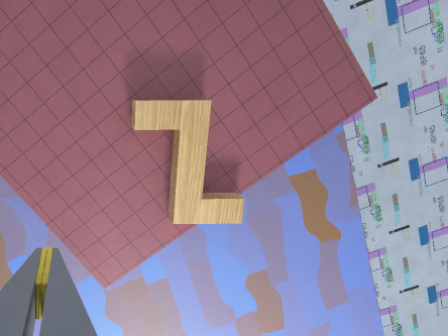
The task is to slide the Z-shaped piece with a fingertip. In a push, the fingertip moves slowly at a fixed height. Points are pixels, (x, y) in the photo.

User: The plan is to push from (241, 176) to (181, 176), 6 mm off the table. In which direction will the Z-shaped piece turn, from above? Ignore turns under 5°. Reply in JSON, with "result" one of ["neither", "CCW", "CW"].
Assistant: {"result": "CW"}
